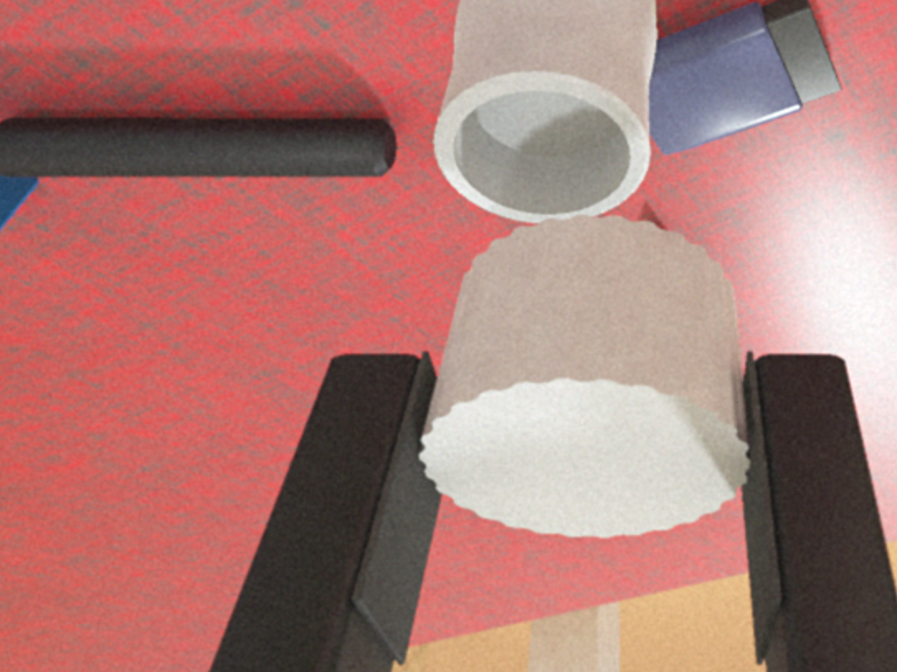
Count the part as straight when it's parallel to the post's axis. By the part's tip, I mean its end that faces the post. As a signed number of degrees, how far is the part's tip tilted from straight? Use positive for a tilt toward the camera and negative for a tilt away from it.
-3°
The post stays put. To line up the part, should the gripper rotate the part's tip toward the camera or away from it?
Rotate the tip 3° toward the camera.
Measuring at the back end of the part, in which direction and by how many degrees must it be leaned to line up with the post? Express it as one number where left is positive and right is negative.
-2°
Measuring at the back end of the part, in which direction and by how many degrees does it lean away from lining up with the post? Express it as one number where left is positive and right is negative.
+2°
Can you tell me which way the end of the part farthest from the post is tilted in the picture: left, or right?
Left
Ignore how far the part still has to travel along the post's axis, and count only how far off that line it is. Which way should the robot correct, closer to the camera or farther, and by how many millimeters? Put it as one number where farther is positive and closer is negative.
-13 mm
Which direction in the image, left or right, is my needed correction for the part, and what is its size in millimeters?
Left, 9 mm
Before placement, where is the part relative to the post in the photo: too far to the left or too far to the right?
It's too far to the right.
